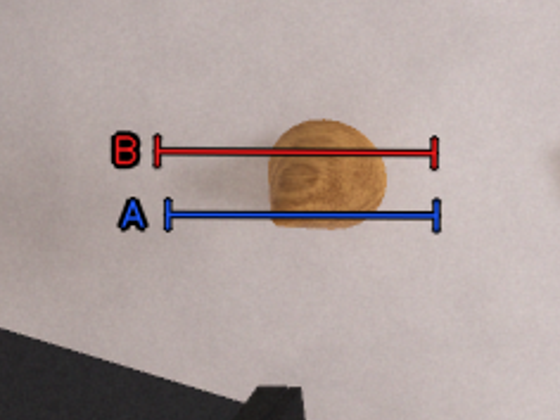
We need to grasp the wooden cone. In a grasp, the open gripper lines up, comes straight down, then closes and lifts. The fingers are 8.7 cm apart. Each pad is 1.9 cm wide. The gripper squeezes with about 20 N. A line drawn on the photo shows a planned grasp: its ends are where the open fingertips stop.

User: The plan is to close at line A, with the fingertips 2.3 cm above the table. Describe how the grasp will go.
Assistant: It's held firmly, and lifts cleanly.
